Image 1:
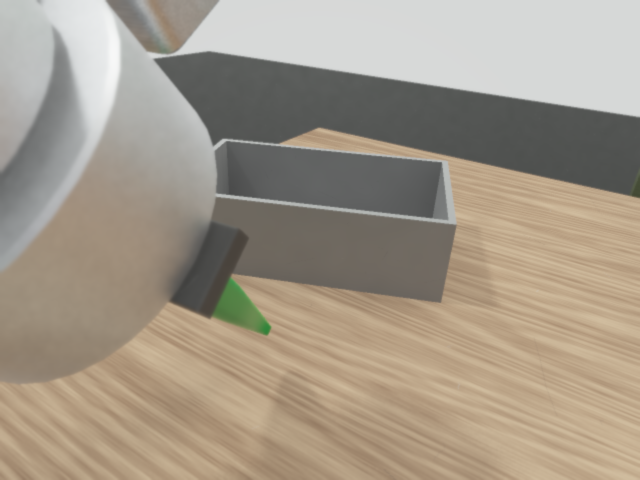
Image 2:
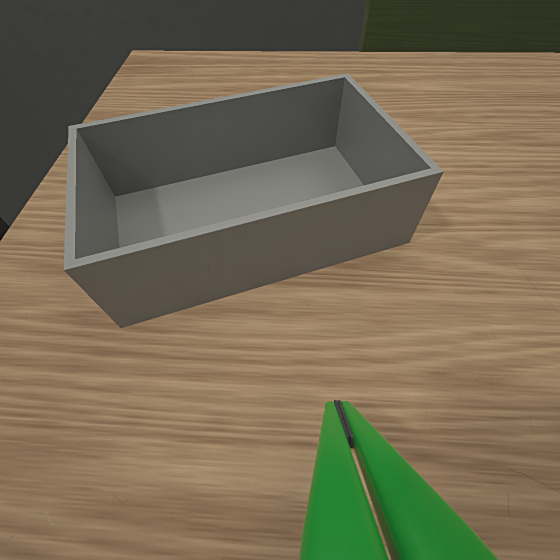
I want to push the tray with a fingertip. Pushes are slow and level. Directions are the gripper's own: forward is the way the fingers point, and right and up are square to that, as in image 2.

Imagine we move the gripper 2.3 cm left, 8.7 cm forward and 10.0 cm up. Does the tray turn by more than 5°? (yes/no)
yes

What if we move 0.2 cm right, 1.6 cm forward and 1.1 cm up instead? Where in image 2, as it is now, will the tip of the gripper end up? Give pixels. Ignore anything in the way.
[335, 359]

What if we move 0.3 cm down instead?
[337, 414]

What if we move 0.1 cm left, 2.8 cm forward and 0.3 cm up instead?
[323, 367]

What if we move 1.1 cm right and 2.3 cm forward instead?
[353, 377]
